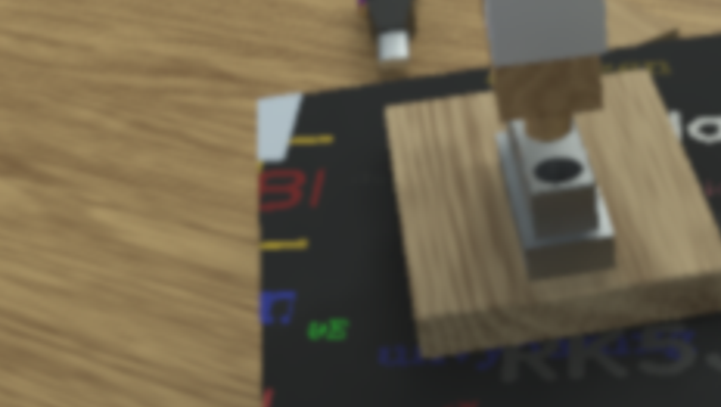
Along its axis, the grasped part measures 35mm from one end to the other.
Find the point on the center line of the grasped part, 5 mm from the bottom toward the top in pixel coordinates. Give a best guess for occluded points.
(539,71)
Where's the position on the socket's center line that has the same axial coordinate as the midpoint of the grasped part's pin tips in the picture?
(543,90)
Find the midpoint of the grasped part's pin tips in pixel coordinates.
(541,96)
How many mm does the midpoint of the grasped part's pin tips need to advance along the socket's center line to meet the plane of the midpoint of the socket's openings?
9 mm
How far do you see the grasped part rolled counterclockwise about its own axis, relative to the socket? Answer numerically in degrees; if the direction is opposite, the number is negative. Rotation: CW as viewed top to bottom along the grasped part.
-3
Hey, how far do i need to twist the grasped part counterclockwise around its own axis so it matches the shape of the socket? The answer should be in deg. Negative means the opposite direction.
3
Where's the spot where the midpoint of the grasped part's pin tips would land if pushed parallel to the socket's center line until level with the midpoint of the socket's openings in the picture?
(546,141)
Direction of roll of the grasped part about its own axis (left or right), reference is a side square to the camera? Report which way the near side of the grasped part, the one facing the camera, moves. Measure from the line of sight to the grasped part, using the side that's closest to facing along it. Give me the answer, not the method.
Right
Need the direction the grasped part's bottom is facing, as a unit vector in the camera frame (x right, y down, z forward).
[0.09, 0.87, 0.48]
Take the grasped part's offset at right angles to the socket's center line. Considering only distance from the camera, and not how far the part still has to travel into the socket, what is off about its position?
It is too close to the camera
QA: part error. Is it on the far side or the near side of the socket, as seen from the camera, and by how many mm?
Near side, 2 mm
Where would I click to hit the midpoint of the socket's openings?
(547,135)
